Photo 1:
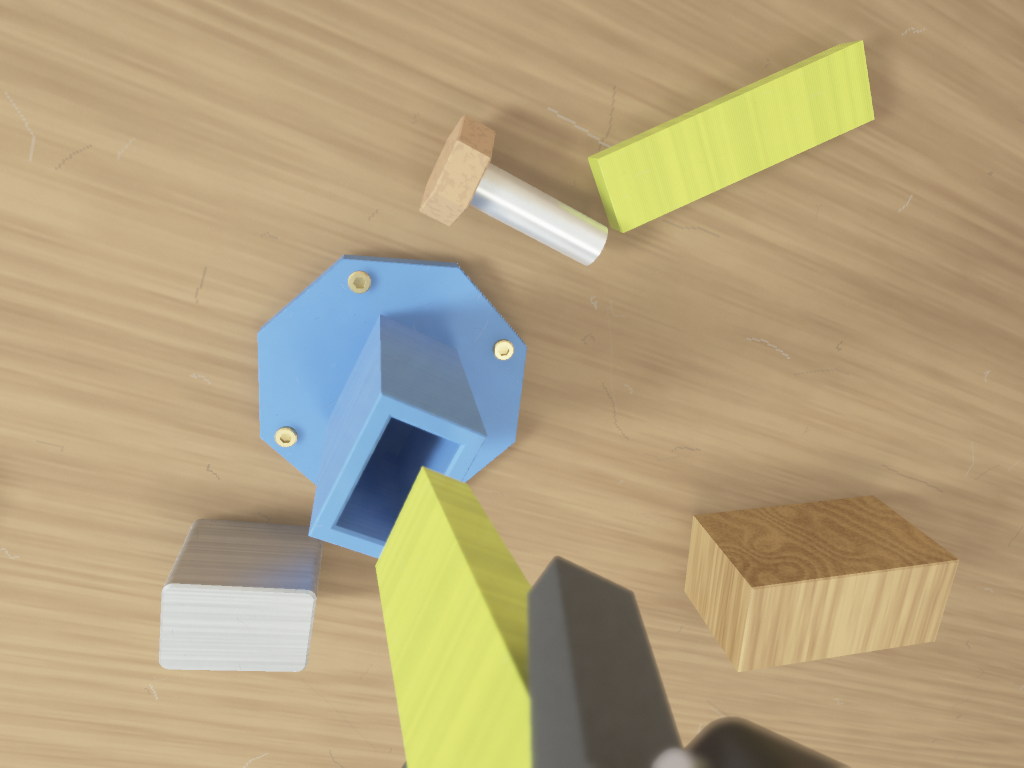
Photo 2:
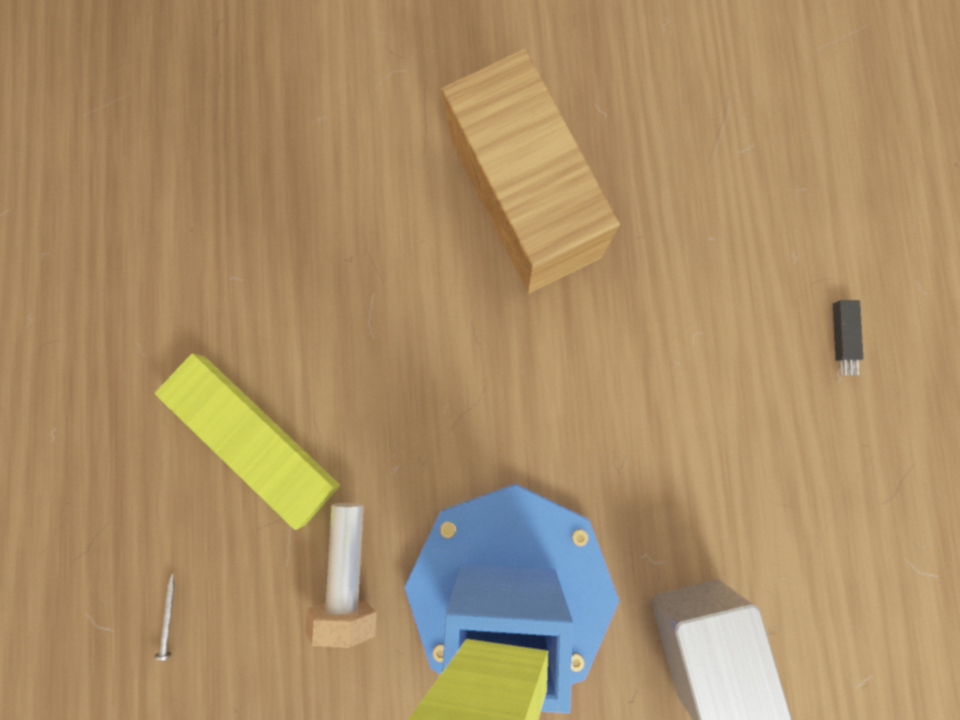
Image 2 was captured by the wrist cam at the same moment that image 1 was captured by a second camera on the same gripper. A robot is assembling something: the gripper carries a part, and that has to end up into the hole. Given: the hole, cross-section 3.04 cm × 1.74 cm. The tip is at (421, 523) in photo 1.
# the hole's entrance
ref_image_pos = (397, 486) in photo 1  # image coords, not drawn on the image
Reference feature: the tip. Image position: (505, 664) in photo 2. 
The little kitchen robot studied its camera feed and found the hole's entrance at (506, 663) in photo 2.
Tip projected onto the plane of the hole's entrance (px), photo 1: (418, 492)
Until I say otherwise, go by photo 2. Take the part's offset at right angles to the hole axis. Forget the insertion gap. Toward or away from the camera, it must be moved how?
Away from the camera
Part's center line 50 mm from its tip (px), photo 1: (469, 658)
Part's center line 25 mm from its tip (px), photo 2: (485, 706)
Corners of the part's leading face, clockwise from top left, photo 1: (422, 465), (467, 483), (421, 579), (375, 564)
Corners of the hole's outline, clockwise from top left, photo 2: (459, 630), (557, 636), (555, 696), (455, 689)
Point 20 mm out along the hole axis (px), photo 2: (506, 693)
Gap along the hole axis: 13.3 mm
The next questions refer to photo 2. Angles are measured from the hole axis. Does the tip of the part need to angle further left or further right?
Further left
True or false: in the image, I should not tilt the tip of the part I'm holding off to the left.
False
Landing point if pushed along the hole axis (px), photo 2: (505, 646)
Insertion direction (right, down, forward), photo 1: [-0.19, -0.36, 0.91]
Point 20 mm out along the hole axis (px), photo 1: (400, 536)
